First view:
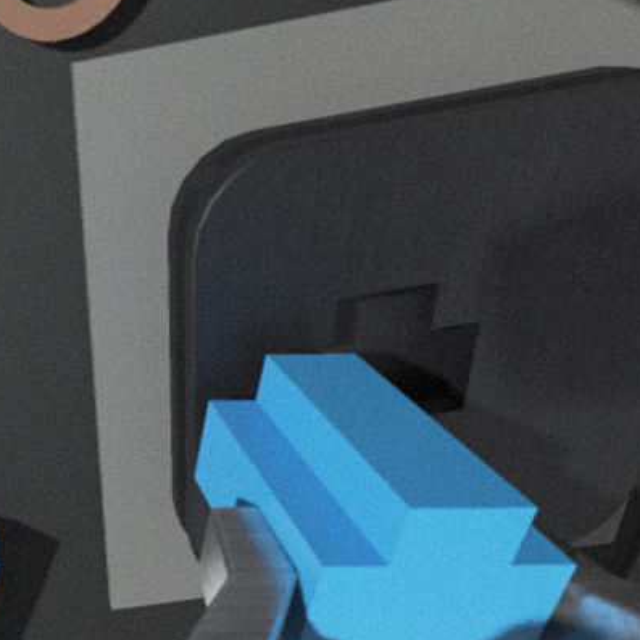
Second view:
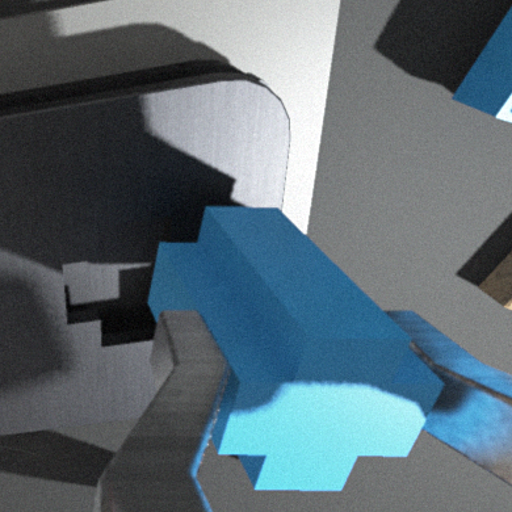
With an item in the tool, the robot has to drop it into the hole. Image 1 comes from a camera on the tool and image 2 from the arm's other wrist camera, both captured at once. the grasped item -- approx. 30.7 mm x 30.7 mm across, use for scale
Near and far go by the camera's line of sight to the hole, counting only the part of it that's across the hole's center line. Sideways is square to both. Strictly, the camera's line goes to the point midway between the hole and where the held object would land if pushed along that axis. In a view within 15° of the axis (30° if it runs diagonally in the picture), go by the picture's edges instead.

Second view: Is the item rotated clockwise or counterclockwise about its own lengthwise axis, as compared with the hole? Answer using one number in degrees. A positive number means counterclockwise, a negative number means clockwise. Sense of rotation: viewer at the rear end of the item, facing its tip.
-10
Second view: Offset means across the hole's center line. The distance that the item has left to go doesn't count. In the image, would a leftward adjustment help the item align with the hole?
Yes
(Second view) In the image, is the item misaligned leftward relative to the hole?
No
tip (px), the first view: (289, 439)
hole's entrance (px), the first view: (376, 381)
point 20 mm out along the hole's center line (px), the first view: (430, 429)
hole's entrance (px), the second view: (134, 285)
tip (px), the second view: (224, 273)
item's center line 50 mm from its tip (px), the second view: (326, 420)
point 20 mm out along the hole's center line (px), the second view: (155, 331)
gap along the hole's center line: 8.1 mm
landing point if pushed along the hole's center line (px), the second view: (212, 257)
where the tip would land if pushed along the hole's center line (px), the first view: (273, 420)
